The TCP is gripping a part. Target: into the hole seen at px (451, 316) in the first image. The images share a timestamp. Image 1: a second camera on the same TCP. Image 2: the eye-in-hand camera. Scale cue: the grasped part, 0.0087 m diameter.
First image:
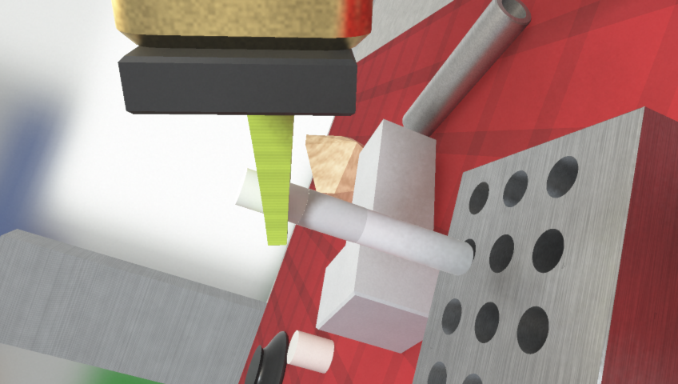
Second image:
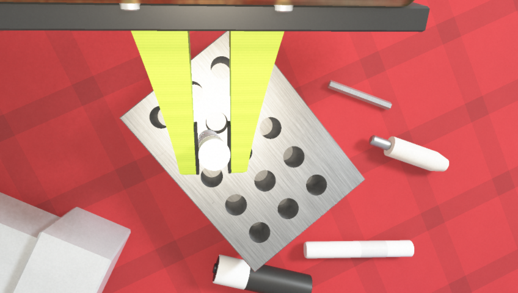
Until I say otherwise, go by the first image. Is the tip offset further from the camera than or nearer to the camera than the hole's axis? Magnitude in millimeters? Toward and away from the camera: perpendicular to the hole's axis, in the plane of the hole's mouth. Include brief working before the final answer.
Tip at (464, 259), hole at (451, 316)
Gap along the axis ≈ 5.3 mm
Pushed straight in, it lands at (482, 266)
Its miss has a component of 15.3 px nearer to the camera
Scale that way ≈ 1.96 px/mm
Offset = 15.3 / 1.96 = 7.8 mm
So: 7.8 mm nearer
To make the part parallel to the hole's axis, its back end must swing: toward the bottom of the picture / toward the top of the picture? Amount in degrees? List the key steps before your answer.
Tip at (464, 259)
50 mm back along its center line: (277, 198)
If it were straight, that would be at (277, 195)
The difference has a component of 3.3 px toward the bottom of the picture
At about 4.35 px/mm, that's 3.3 / 4.35 = 0.8 mm
Its back end leans asin(0.8 / 50) = 1° that way, so its tip points toward the top of the picture
So: 1° up
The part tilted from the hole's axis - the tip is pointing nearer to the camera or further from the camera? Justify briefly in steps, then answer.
If it were straight, the part would be seen about 62° from end-on
It's seen about 60° from end-on
Its back end leans 62 - 60 = 2° nearer to the camera, so its tip points further from the camera
So: Further
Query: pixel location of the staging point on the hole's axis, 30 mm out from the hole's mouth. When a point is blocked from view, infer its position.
(348, 284)
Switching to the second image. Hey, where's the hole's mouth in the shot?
(211, 176)
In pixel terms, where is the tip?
(208, 139)
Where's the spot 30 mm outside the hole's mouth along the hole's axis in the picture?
(211, 190)
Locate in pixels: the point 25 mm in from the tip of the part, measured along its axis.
(210, 144)
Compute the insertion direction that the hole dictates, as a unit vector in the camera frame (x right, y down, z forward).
[-0.12, -0.09, 0.99]
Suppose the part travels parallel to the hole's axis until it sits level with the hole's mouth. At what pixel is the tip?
(208, 138)
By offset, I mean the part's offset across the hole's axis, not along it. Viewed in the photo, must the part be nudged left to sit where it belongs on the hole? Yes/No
No
